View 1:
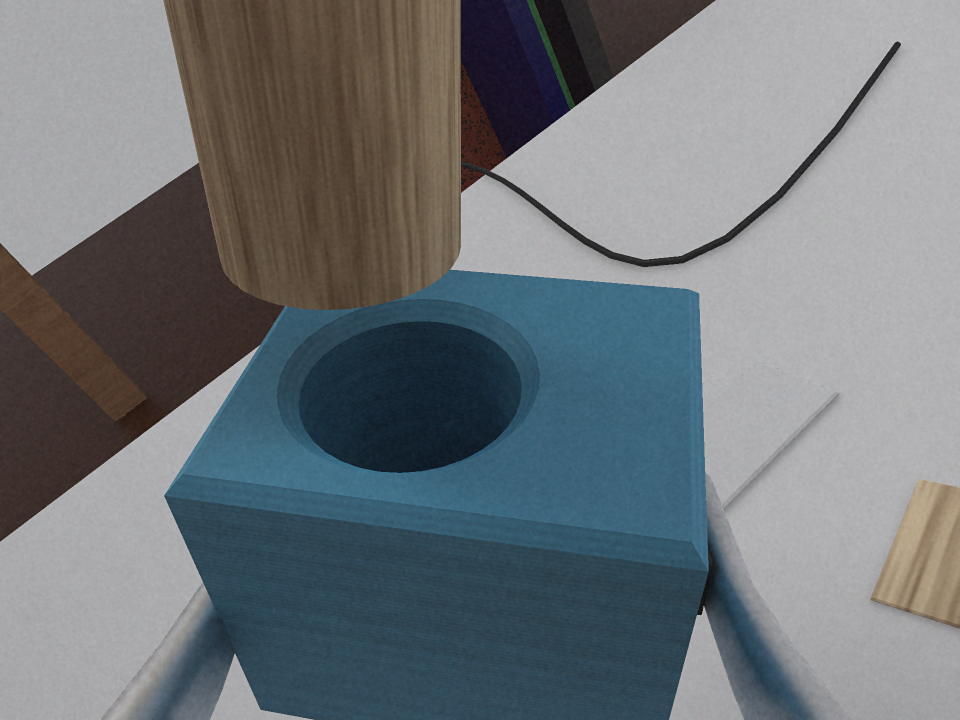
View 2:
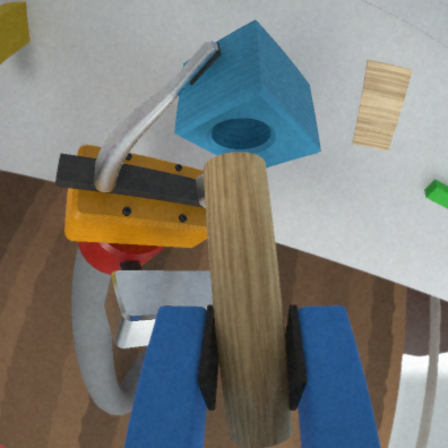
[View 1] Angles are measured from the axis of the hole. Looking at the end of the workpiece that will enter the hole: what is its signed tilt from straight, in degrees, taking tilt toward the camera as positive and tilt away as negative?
2°
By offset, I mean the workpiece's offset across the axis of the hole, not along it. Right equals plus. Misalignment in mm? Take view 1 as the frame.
-4 mm
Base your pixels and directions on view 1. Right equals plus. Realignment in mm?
4 mm
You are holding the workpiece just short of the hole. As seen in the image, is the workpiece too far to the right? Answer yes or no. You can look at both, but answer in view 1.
No
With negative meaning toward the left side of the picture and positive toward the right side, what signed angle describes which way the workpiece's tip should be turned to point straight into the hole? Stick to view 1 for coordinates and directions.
+3°
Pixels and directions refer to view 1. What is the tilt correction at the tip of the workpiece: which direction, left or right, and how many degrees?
Right, 3°
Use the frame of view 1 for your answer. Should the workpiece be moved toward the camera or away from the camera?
toward the camera
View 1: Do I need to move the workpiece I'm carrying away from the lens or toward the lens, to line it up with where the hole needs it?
I need to move it toward the lens.
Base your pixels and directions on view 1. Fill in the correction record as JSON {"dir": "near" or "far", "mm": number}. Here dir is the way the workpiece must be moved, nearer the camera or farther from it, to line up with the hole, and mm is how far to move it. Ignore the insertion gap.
{"dir": "near", "mm": 2}
